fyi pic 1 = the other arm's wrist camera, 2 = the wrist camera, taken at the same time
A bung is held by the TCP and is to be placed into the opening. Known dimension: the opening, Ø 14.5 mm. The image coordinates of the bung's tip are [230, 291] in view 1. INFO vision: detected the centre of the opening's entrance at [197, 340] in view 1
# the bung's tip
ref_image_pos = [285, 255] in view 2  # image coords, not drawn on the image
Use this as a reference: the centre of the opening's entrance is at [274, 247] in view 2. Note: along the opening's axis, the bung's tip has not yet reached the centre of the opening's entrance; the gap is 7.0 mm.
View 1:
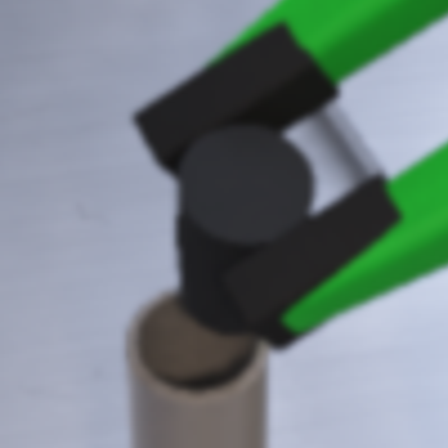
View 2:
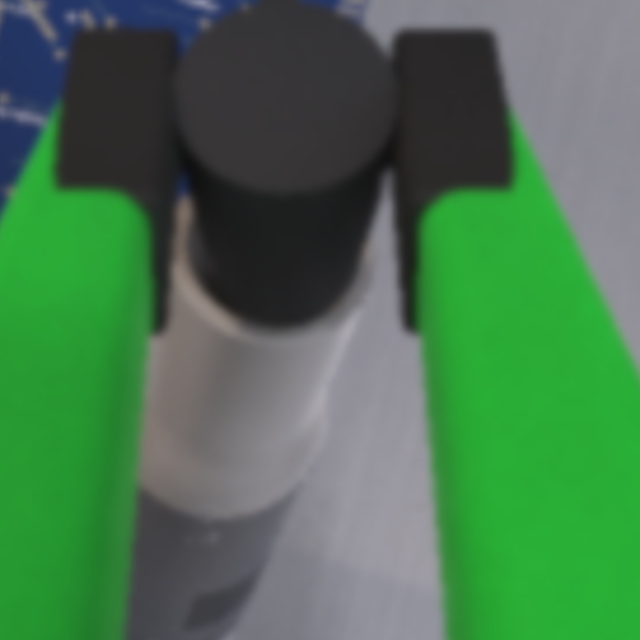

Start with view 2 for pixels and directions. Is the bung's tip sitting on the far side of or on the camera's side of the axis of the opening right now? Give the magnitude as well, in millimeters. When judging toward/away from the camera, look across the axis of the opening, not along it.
camera's side, 4.1 mm
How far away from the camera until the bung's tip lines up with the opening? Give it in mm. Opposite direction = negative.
4.1
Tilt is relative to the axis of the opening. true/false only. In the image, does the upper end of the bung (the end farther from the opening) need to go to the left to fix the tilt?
false
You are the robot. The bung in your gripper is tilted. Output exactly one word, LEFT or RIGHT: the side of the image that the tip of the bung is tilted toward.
RIGHT
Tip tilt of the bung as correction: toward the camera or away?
As correction, the tip should be tilted 3° toward the camera.
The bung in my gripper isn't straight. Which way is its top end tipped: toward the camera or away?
Toward the camera.
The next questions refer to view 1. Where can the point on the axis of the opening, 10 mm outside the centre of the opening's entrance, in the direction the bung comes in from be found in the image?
[196, 288]
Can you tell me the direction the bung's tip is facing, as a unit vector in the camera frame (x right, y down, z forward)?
[-0.09, 0.57, 0.82]
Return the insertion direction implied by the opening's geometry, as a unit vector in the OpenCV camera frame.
[-0.02, 0.68, 0.74]
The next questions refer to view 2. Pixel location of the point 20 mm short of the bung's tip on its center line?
[285, 123]
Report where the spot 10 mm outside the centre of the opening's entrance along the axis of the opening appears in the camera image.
[293, 188]
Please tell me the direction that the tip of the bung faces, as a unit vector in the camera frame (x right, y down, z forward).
[-0.05, 0.52, 0.86]
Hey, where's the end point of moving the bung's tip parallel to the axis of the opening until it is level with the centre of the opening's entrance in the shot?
[271, 294]
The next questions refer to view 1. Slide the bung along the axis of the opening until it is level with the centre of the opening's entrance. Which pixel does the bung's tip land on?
[230, 327]
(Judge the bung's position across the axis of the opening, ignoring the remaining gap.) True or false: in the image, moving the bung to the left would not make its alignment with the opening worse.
True
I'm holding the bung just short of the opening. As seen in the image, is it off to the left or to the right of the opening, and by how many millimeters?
To the right, 3.9 mm
